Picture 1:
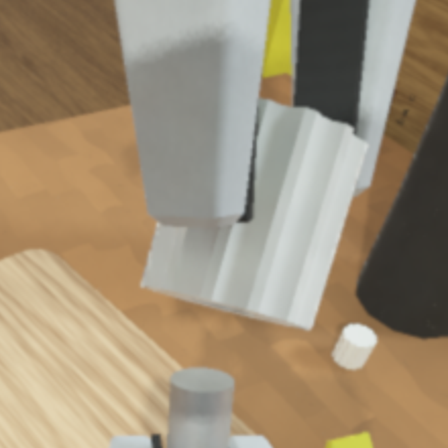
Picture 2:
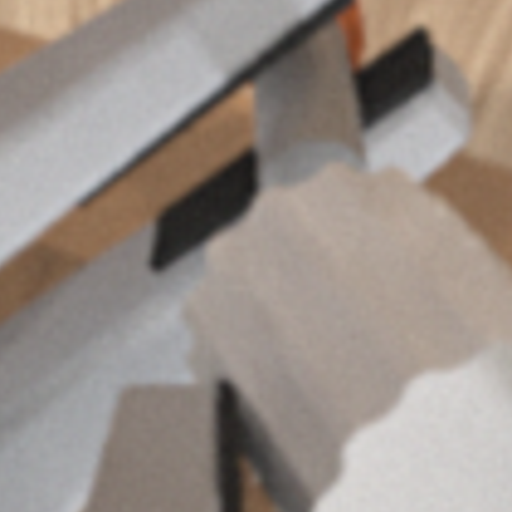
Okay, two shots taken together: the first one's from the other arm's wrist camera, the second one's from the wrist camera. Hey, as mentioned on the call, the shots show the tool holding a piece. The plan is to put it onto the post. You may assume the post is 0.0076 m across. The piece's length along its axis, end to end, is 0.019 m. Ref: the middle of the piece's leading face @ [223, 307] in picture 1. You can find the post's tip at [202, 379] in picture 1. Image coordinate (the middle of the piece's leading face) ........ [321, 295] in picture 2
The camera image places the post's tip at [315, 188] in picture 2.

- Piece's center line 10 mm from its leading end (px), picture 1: [249, 218]
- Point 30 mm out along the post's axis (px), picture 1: [222, 104]
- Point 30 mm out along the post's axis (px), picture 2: [353, 492]
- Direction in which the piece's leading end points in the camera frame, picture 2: [-0.36, -0.53, 0.77]
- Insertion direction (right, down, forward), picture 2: [0.00, -0.56, 0.83]
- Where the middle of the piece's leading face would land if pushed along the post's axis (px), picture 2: [312, 216]
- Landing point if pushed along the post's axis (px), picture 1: [217, 384]

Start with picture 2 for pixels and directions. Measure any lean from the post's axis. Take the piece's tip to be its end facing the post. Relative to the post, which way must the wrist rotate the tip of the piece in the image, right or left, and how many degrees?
Right, 21 degrees

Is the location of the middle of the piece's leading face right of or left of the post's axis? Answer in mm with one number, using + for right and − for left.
0

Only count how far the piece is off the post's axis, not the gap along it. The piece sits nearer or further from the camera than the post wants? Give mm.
Further, 2 mm.

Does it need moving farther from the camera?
No.

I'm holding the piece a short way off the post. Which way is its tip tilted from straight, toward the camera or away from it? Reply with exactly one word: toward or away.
toward

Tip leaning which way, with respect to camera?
Toward the camera.
